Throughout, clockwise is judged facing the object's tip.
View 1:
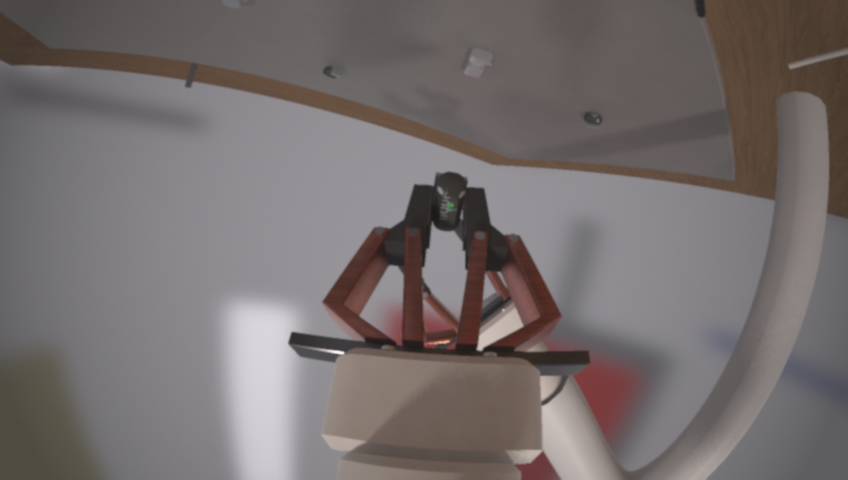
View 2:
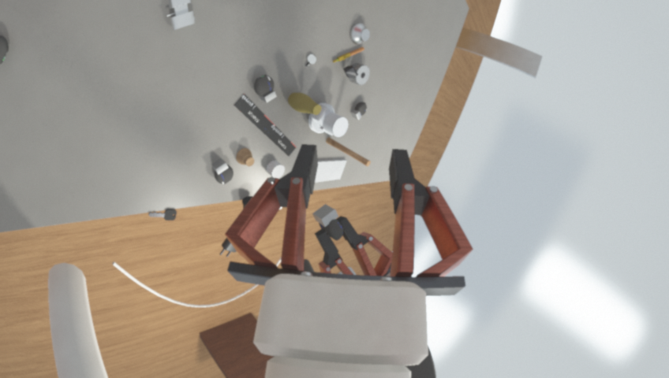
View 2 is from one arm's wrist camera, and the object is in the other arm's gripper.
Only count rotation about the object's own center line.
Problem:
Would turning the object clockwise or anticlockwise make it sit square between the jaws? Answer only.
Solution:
clockwise
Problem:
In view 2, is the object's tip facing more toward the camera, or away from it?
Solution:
toward
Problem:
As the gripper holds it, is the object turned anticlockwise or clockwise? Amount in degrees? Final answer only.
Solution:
anticlockwise, 6°
